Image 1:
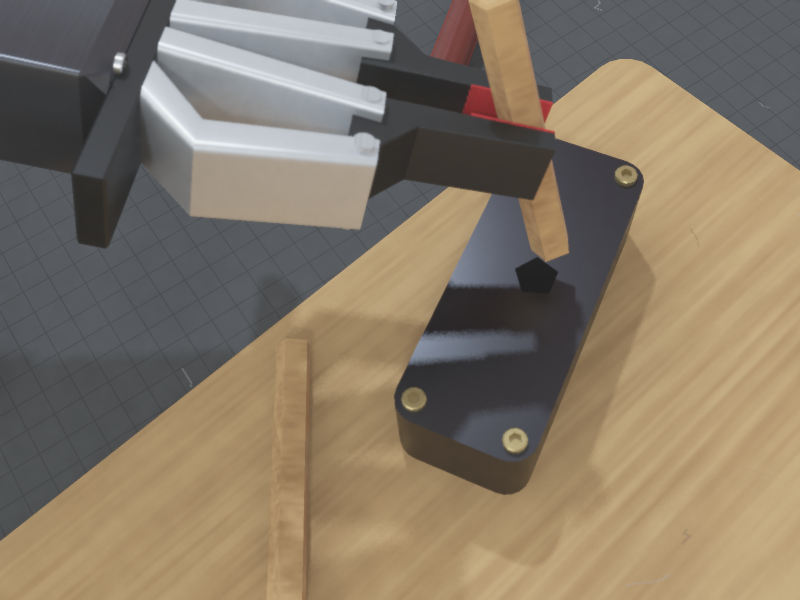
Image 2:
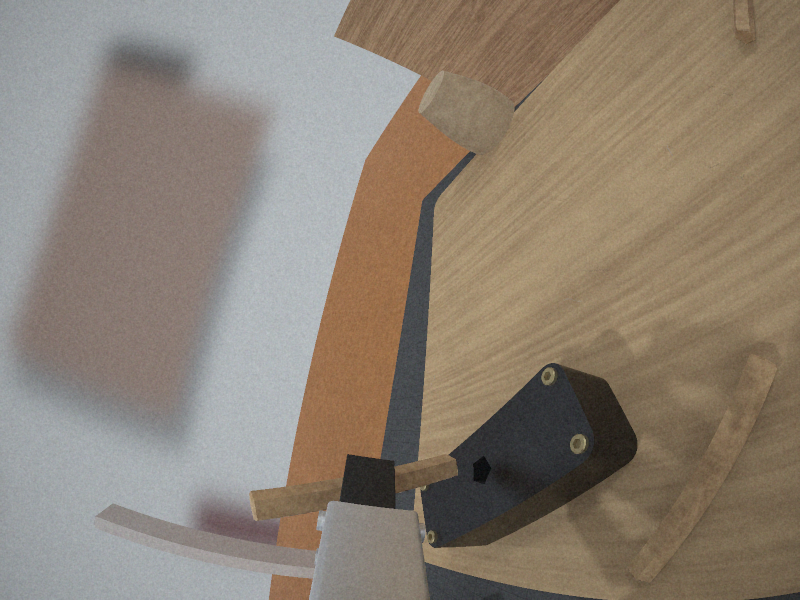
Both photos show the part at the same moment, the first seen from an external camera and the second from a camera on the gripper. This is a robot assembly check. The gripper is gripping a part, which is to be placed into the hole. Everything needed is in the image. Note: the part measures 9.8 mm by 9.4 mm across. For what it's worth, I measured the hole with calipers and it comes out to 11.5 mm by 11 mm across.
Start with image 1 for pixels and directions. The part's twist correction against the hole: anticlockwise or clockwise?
The twist correction is clockwise.

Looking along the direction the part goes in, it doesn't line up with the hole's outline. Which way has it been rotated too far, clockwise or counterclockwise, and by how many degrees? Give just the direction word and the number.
counterclockwise 23

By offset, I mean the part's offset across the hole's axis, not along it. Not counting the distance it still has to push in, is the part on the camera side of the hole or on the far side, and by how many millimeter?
On the far side, 2 mm.

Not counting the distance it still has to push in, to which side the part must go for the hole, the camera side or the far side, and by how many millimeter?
To the camera side, 2 mm.

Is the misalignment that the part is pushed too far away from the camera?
Yes

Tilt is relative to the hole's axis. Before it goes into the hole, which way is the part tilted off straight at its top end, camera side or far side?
Far side

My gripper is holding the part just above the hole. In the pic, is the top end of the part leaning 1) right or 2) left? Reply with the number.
2

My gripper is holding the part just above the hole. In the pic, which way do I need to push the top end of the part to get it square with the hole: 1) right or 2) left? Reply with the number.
1

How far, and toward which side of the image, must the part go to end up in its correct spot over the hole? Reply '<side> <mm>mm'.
left 3mm
